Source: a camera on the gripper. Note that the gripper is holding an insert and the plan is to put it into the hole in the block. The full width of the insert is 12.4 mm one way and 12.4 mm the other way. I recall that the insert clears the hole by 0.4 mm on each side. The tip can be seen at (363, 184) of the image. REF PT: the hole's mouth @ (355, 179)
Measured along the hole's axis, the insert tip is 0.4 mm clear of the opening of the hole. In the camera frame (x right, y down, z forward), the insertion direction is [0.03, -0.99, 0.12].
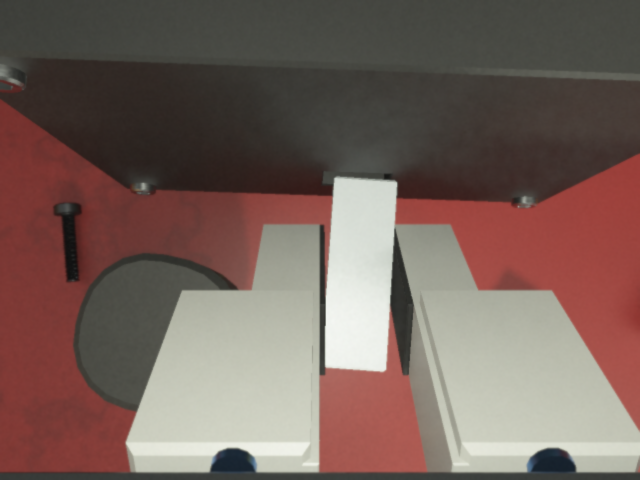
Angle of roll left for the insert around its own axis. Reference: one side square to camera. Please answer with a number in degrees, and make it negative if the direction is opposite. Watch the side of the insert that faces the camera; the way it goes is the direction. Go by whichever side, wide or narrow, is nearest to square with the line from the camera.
-3
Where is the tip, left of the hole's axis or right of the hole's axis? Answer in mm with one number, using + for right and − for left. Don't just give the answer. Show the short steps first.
Tip at (363, 184), hole at (355, 179)
Gap along the axis ≈ 0.4 mm
Pushed straight in, it lands at (363, 182)
Its miss has a component of 8.6 px right
Scale that way ≈ 4.86 px/mm
Offset = 8.6 / 4.86 = 1.8 mm
=> +1.8
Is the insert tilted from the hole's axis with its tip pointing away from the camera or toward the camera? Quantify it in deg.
0°
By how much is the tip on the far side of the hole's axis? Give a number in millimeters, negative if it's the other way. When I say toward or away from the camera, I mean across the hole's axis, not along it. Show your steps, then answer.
Tip at (363, 184), hole at (355, 179)
Gap along the axis ≈ 0.4 mm
Pushed straight in, it lands at (363, 182)
Its miss has a component of 2.5 px away from the camera
Scale that way ≈ 1.0 px/mm
Offset = 2.5 / 1.0 = 2.5 mm
=> +2.5
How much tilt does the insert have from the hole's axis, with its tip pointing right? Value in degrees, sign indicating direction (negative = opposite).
+2
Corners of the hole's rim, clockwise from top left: (323, 171), (391, 173), (383, 187), (322, 185)
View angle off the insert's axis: 78°
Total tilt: 2°
